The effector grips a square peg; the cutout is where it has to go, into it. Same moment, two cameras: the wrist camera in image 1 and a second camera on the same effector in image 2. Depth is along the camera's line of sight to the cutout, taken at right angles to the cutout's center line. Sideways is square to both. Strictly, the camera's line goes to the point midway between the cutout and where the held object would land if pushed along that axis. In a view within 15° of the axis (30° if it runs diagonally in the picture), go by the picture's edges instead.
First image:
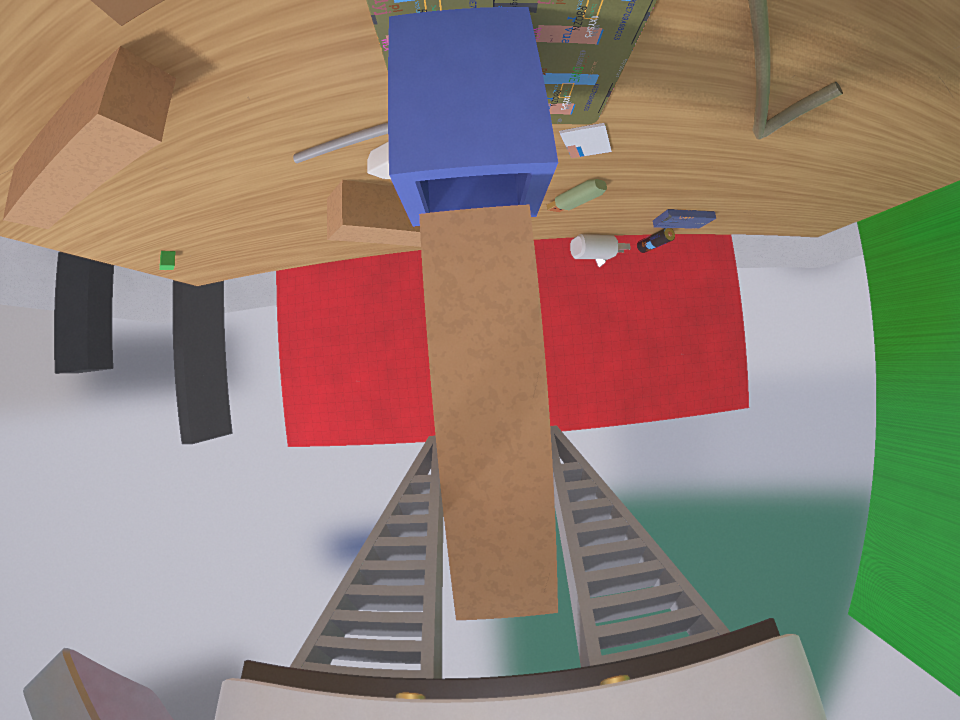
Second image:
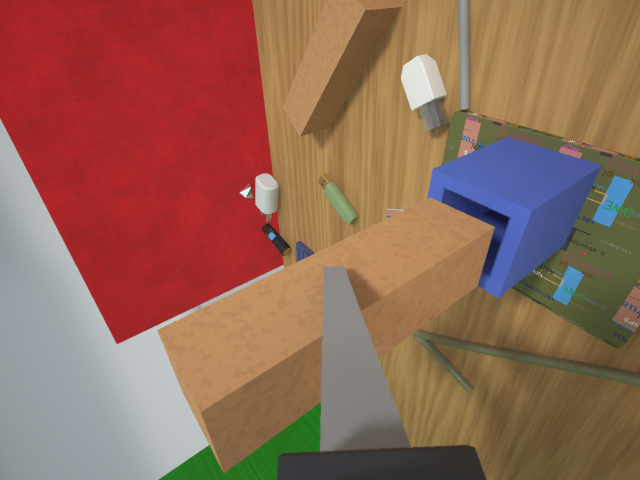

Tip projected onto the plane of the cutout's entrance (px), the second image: (467, 233)
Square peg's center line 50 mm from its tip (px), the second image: (367, 293)
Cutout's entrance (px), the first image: (474, 197)
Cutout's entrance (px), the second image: (465, 233)
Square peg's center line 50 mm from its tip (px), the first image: (489, 393)
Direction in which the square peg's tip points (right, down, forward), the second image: [0.79, -0.37, 0.49]
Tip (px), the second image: (453, 241)
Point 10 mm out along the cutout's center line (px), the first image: (477, 227)

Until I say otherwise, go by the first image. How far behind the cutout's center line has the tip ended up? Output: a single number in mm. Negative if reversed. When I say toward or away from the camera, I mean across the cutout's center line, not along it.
-1
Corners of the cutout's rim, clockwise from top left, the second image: (442, 189), (508, 218), (487, 277), (431, 244)
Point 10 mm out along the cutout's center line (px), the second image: (451, 241)
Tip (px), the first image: (475, 225)
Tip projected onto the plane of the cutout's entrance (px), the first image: (473, 196)
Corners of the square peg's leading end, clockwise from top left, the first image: (419, 213), (529, 204), (521, 236), (432, 243)

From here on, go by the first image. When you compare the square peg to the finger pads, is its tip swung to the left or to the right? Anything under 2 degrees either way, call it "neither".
neither
